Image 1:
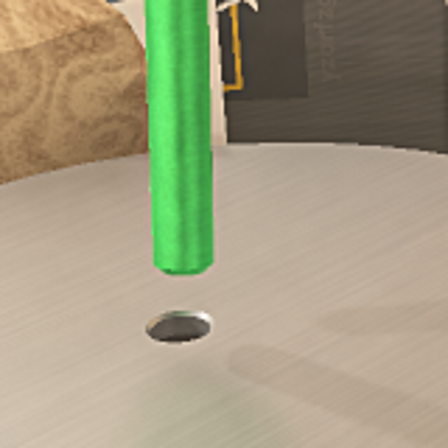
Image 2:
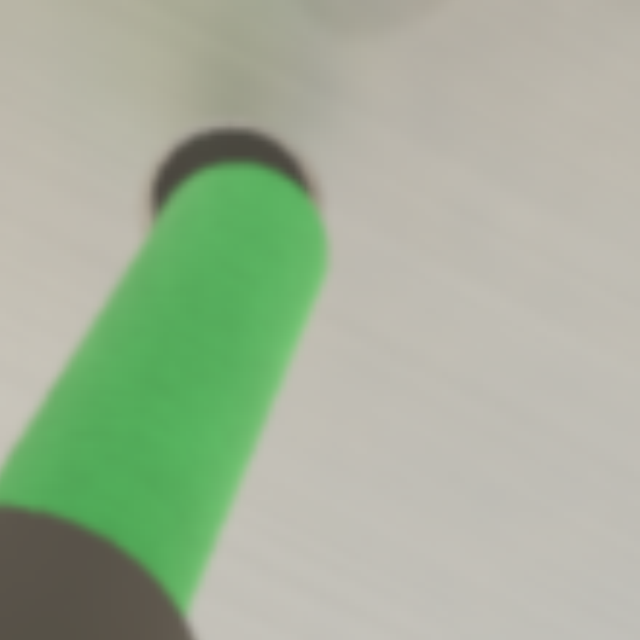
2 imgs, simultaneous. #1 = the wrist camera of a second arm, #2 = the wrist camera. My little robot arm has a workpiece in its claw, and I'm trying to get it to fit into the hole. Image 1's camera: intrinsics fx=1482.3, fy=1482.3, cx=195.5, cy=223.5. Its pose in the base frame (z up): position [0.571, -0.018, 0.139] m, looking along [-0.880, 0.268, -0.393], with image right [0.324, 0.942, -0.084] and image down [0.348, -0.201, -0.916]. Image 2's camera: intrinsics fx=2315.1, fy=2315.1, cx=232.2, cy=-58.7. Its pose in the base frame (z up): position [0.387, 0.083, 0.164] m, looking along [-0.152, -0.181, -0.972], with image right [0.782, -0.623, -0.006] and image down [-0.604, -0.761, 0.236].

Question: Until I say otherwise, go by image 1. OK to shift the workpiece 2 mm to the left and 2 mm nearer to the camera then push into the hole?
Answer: No. That move goes the wrong way. Swing the workpiece's tail end 4 degrees to the left and 10 degrees nearer to the camera, pivoting on its leading end. Shift the workpiece 2 mm to the left and 2 mm further from the camera. Then slide it straight in.
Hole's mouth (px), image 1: (179, 326)
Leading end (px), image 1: (183, 270)
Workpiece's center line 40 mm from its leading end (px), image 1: (177, 28)
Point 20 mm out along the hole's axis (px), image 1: (169, 218)
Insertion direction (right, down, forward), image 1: [0.08, 0.92, 0.39]
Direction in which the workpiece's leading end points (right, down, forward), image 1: [0.02, 0.97, 0.23]
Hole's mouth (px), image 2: (230, 208)
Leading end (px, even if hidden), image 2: (247, 239)
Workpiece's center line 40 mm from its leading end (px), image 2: (73, 575)
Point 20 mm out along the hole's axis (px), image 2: (227, 333)
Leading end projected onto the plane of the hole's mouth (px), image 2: (247, 175)
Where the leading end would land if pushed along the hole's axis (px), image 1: (189, 330)
